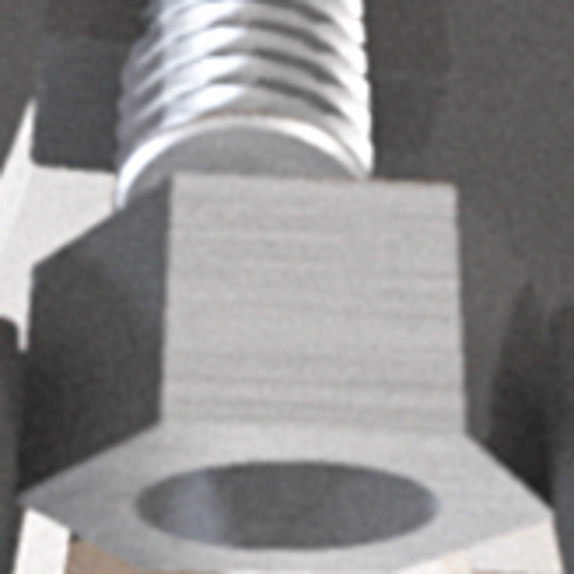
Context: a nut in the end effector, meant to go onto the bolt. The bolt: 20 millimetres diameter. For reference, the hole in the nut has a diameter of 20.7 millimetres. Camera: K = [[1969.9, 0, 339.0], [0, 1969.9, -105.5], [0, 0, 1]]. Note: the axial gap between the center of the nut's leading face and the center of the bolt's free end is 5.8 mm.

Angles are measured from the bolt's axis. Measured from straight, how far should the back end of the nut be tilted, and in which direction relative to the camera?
18°, toward the camera
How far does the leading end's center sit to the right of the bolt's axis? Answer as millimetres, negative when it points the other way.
+3.3
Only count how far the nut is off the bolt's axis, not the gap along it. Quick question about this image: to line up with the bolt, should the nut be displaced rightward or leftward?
It should be displaced leftward.
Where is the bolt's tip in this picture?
[244, 212]
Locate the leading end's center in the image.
[289, 272]
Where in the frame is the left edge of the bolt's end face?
[122, 212]
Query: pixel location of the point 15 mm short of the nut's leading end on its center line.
[287, 479]
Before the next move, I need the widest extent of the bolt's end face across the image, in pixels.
243 px
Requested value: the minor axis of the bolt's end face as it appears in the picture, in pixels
166 px
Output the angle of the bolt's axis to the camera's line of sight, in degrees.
47°
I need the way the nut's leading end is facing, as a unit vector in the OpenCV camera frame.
[-0.01, -0.83, 0.56]
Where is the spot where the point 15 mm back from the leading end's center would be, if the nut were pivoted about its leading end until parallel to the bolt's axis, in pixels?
[291, 446]
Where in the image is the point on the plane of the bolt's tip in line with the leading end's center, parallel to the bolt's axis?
[289, 212]
